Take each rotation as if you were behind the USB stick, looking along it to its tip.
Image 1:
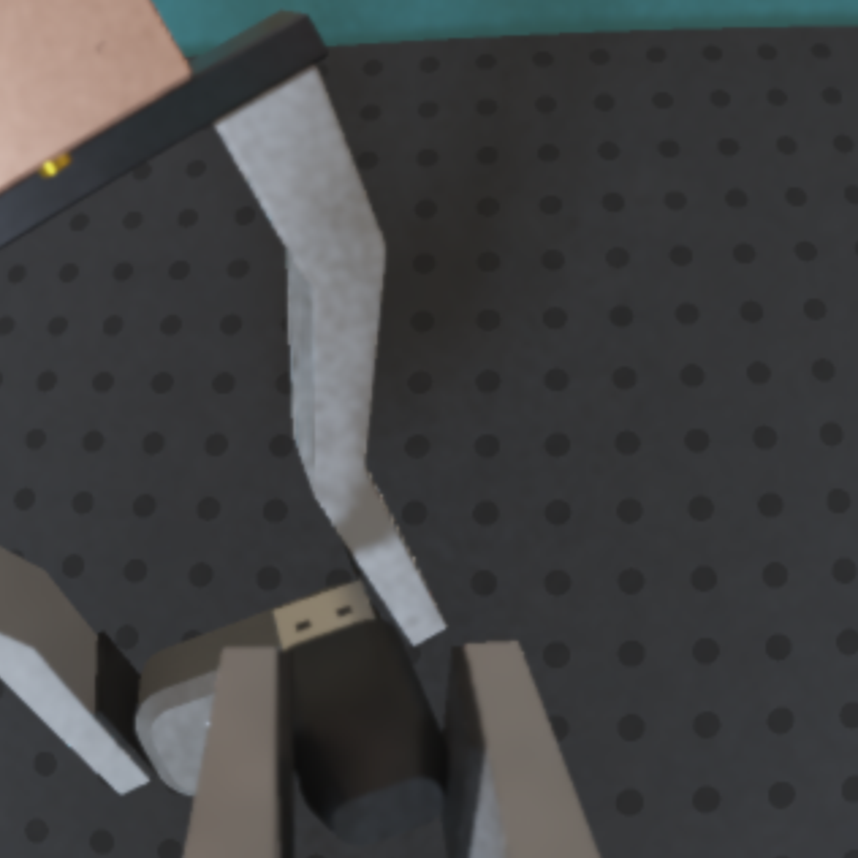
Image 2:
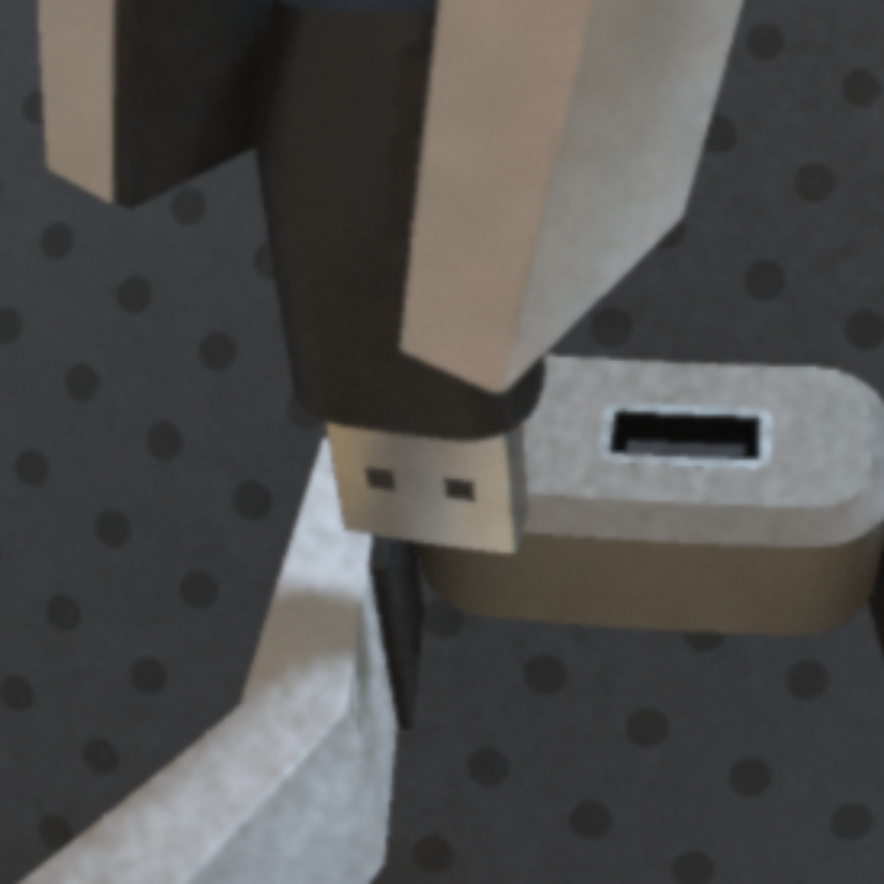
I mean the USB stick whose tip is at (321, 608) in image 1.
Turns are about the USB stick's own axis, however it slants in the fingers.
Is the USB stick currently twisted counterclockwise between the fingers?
Yes

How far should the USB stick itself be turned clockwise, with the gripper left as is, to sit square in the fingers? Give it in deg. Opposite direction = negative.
18
